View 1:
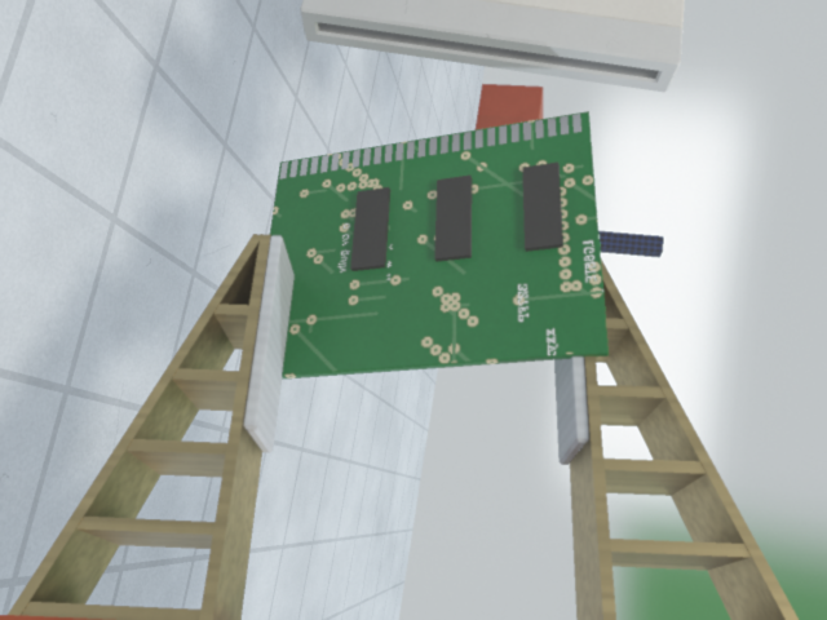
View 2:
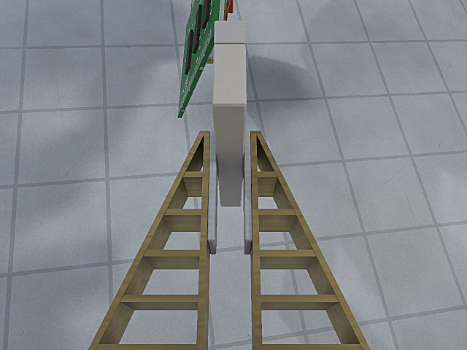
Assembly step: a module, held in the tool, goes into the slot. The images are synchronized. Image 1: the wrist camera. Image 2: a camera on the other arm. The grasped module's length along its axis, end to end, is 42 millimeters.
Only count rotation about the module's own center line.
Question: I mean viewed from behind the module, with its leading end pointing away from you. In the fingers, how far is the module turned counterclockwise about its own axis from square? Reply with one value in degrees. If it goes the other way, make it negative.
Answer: 17
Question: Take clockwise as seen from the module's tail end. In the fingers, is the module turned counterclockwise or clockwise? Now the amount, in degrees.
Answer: 17° counterclockwise
